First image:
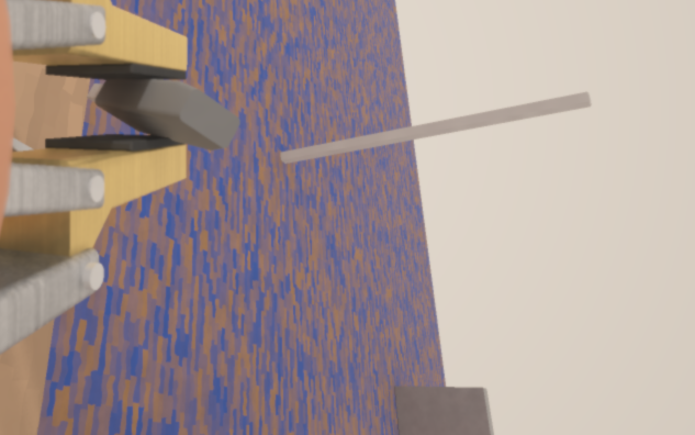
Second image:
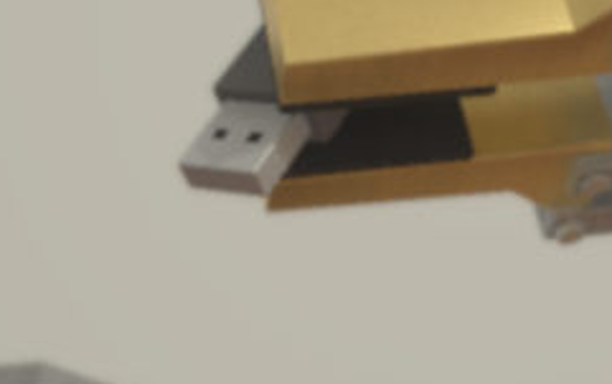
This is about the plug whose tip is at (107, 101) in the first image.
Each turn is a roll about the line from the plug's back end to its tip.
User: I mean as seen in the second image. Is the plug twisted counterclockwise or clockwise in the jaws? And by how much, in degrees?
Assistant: 30° counterclockwise
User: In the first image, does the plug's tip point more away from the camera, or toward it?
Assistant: Away
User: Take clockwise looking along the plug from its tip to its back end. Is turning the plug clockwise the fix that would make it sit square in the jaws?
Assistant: Yes
